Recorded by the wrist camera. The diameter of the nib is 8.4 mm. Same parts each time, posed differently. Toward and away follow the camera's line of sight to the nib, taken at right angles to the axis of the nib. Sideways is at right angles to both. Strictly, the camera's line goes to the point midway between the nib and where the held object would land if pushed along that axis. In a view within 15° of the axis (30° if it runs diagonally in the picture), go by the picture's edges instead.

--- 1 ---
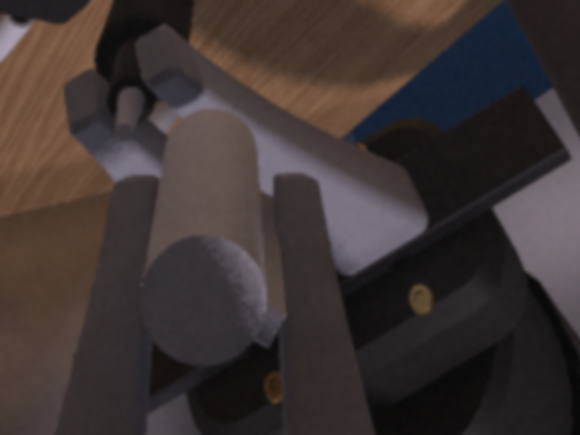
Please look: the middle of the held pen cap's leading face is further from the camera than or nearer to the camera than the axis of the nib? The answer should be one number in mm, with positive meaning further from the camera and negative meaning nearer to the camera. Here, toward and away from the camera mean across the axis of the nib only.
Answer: 1.1
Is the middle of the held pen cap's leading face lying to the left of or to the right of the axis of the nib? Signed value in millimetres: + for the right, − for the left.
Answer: 12.8
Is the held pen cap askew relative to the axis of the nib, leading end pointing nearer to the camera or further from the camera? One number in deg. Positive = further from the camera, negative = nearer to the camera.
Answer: 3.3
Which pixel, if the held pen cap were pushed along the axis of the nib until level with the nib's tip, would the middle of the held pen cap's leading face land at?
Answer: [211, 150]

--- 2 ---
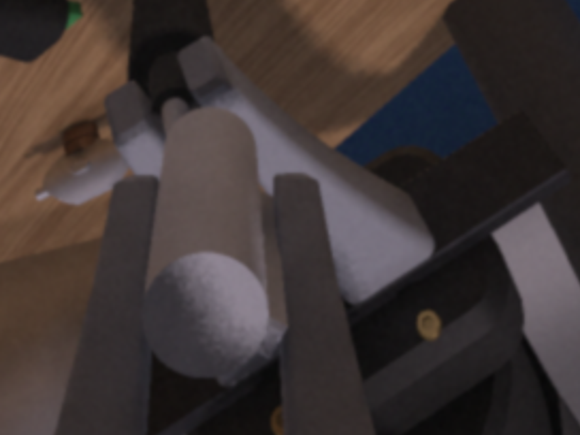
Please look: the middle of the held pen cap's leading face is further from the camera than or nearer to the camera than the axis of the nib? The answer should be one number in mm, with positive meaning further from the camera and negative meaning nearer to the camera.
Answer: 1.4
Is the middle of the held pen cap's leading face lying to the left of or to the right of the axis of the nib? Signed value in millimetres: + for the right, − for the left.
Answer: 4.7
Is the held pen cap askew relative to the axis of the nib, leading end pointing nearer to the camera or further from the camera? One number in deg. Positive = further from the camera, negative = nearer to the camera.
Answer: -3.3
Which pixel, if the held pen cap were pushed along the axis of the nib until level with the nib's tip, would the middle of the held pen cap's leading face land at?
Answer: [209, 145]

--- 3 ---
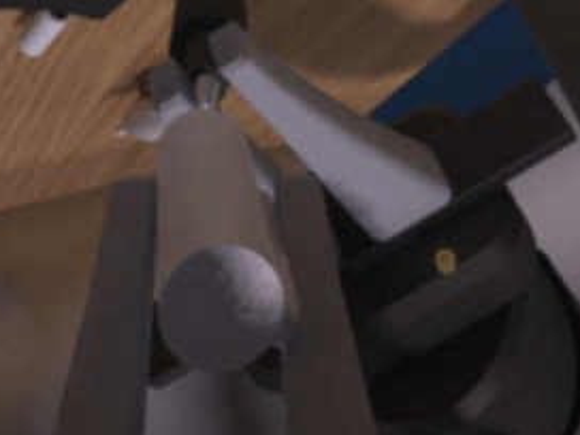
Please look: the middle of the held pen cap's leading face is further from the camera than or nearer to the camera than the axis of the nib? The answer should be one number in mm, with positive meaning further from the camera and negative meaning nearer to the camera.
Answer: -6.2
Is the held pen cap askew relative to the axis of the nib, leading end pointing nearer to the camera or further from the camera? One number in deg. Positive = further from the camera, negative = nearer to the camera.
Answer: 1.7
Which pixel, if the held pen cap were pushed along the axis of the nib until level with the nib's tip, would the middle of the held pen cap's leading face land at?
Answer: [206, 75]

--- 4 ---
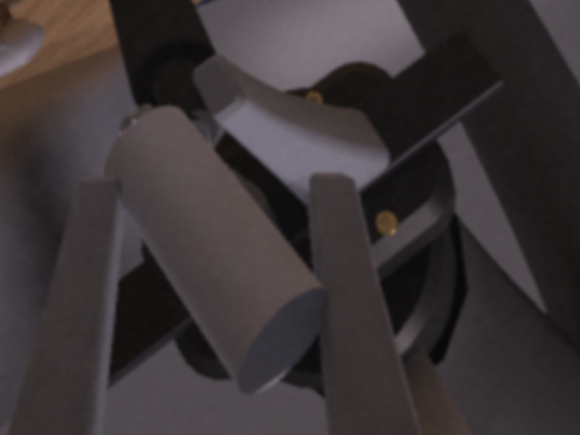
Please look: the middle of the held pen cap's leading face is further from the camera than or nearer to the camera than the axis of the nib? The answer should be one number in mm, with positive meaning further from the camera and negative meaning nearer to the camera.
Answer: -10.5
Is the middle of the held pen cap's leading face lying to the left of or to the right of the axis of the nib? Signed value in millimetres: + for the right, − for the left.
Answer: -7.4
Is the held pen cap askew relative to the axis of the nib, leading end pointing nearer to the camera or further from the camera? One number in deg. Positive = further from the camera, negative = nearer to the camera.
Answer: -17.1
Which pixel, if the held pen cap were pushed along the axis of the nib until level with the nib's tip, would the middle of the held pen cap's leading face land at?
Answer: [142, 133]

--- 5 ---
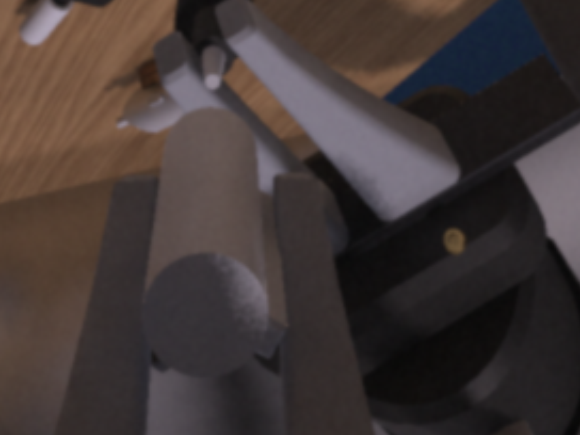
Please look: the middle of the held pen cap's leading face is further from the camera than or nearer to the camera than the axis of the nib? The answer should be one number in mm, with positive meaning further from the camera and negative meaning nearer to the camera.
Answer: 0.0
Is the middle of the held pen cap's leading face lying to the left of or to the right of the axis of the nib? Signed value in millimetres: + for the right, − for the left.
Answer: 0.0
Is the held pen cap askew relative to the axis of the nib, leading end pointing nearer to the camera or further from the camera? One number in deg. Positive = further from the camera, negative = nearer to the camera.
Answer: 0.0
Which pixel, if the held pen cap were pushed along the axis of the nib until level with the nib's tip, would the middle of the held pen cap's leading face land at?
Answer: [212, 81]

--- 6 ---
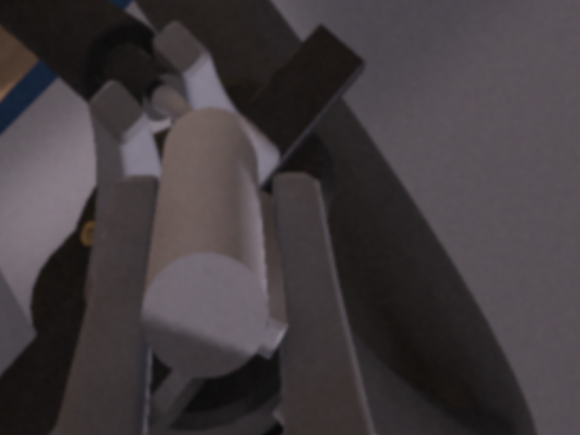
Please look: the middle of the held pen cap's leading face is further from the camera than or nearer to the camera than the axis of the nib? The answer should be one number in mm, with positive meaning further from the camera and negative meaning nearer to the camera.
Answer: -2.6
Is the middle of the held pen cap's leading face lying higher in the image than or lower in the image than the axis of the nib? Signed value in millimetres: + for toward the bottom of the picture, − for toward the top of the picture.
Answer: 1.9
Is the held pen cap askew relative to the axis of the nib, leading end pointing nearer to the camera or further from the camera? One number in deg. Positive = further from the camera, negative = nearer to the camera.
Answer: 26.1
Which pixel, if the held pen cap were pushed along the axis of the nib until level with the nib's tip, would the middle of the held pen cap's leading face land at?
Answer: [175, 124]

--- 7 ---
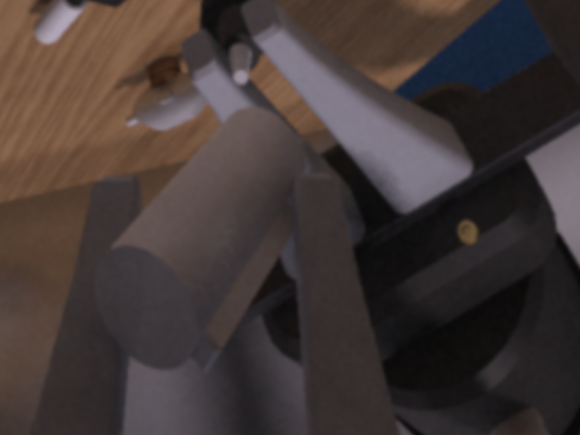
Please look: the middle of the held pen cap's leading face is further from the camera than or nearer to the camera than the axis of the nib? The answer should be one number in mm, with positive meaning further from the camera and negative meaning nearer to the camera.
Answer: -2.4
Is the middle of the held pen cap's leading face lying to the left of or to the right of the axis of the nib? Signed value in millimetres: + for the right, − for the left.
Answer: 2.7
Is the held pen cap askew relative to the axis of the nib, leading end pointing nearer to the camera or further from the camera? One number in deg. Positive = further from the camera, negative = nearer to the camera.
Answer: -1.2
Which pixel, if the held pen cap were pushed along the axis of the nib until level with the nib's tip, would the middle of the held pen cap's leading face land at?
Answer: [255, 62]

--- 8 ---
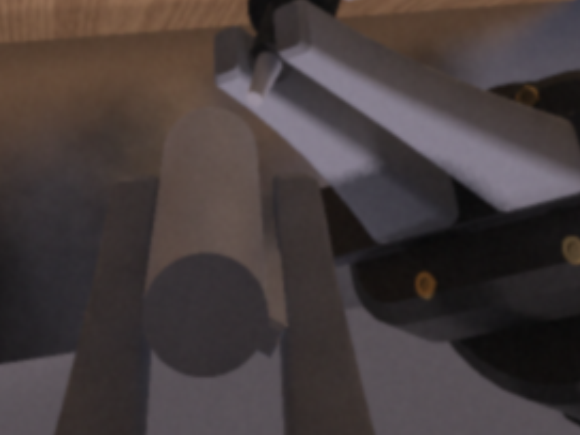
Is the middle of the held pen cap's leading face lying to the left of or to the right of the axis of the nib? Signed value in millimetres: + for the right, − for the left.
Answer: -2.9
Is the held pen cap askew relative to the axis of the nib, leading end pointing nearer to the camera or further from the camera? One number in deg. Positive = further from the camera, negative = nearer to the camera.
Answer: 17.5
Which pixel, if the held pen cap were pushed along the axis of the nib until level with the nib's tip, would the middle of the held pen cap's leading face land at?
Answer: [237, 91]
